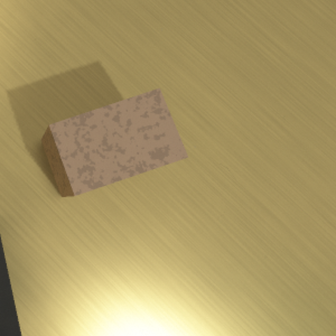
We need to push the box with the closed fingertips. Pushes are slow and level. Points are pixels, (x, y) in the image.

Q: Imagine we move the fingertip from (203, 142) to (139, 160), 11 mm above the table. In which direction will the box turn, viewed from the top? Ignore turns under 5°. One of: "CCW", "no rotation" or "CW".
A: CW
